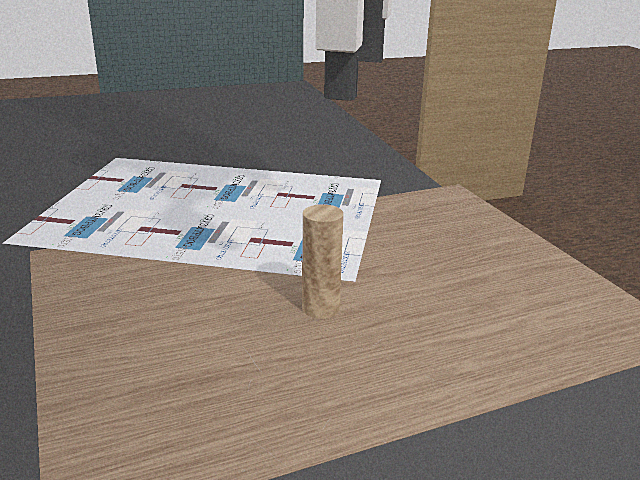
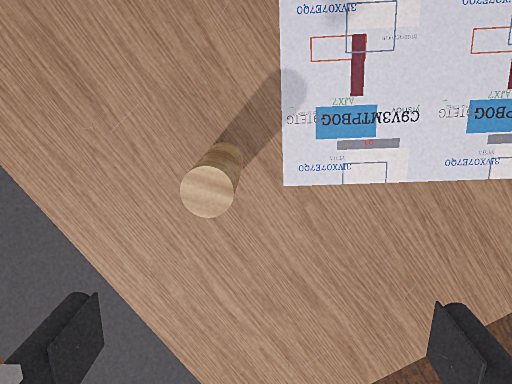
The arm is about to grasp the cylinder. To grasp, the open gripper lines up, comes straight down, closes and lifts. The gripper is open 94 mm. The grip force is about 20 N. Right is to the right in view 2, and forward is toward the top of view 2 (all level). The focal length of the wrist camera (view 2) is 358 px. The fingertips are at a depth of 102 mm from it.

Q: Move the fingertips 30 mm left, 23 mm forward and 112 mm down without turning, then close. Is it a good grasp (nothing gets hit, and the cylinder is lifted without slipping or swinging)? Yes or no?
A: Yes

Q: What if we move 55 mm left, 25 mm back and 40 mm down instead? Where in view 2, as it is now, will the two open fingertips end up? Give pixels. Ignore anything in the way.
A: (23, 307) and (245, 313)

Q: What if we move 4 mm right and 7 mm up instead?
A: (105, 335) and (457, 346)

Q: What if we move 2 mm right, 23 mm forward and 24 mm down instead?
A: (130, 216) and (415, 223)
